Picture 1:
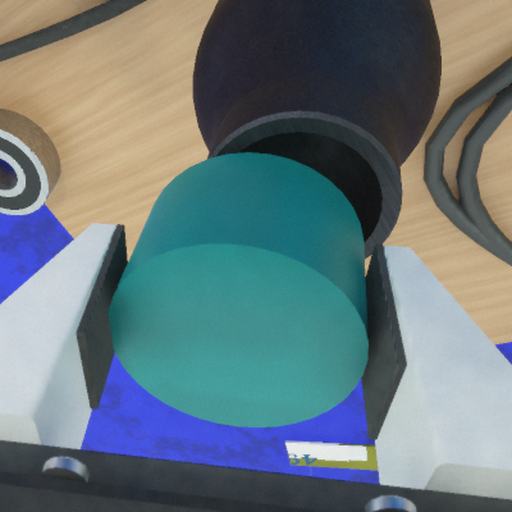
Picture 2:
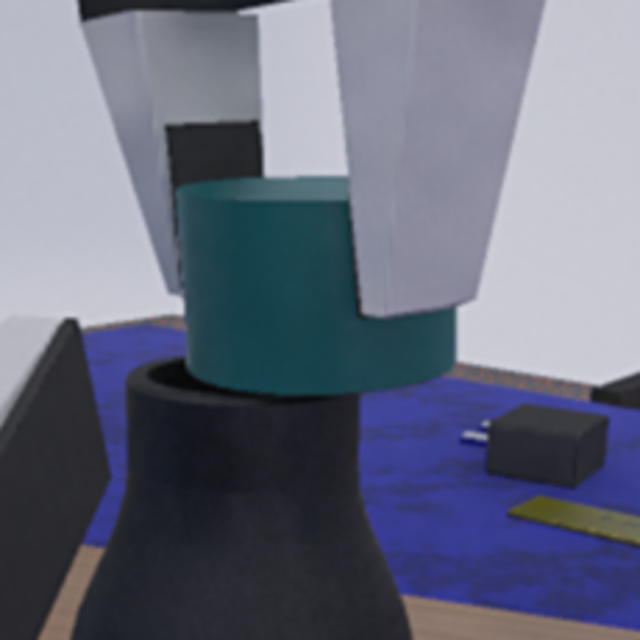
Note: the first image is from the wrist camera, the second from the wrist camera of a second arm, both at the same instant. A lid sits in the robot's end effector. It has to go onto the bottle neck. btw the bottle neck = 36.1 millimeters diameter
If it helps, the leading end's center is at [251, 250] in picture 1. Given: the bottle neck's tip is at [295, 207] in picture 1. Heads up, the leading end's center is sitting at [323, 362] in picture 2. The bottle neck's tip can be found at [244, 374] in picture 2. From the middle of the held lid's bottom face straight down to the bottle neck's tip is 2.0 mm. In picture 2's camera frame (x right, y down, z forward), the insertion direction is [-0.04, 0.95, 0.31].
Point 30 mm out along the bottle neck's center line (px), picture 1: [280, 329]
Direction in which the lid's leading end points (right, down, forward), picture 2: [0.01, 0.94, 0.34]
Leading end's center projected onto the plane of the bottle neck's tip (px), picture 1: [252, 243]
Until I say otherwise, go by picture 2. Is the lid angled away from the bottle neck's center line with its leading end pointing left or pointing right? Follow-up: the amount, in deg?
Right, 3°
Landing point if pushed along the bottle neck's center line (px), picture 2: [322, 375]
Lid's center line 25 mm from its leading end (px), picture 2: [318, 195]
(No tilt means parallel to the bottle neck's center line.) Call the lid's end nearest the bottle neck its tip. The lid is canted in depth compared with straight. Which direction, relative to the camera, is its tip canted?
Away from the camera
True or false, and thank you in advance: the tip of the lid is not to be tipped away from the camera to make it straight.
True
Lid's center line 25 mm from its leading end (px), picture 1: [233, 343]
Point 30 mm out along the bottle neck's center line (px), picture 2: [244, 171]
